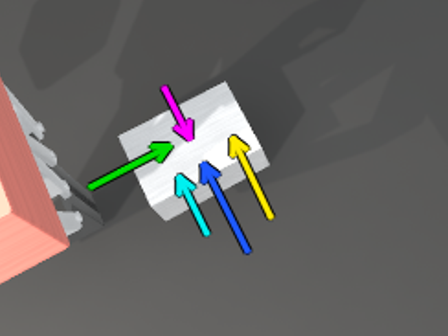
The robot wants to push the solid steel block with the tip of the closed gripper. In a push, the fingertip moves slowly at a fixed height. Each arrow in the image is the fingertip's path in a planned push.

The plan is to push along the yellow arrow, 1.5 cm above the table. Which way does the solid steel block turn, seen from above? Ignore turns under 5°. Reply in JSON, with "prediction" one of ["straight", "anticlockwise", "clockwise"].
{"prediction": "anticlockwise"}
